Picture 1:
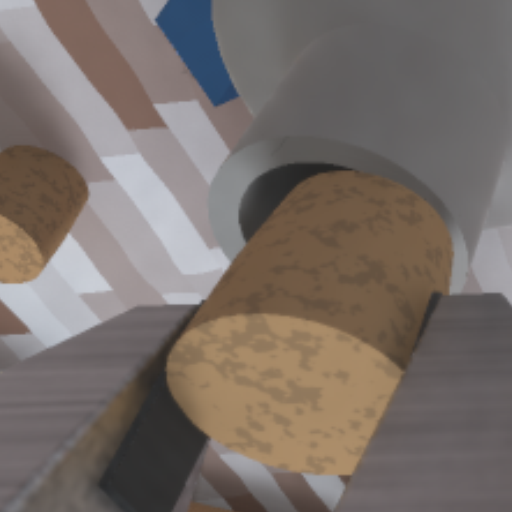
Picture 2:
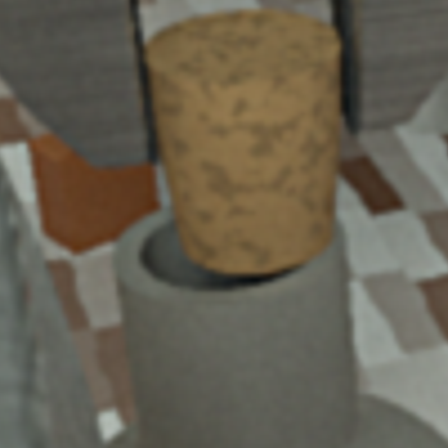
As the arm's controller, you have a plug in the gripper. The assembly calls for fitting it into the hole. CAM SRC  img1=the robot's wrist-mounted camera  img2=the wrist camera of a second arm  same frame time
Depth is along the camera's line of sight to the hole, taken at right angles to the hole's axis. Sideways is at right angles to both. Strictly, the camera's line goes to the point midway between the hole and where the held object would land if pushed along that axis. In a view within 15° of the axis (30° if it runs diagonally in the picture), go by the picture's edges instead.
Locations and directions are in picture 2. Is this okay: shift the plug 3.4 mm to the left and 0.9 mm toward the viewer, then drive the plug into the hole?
Yes. It's already straight, so go ahead.
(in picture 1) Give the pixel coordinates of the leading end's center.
(369, 239)
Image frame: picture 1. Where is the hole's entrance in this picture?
(342, 243)
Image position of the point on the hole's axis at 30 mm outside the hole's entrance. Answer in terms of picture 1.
(243, 443)
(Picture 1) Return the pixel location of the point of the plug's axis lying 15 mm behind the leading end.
(331, 328)
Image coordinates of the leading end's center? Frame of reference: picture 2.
(258, 235)
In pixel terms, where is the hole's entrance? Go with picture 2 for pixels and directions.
(230, 245)
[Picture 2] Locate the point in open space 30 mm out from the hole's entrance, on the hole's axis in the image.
(204, 15)
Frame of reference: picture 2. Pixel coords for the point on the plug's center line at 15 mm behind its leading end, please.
(249, 125)
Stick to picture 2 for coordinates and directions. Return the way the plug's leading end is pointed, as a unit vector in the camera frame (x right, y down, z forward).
[-0.02, 0.89, 0.46]
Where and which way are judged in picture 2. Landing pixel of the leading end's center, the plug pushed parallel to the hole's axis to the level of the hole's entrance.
(258, 238)
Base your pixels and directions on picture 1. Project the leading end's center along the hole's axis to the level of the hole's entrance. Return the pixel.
(370, 237)
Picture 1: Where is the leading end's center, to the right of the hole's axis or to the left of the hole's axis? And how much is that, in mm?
2.4 mm right
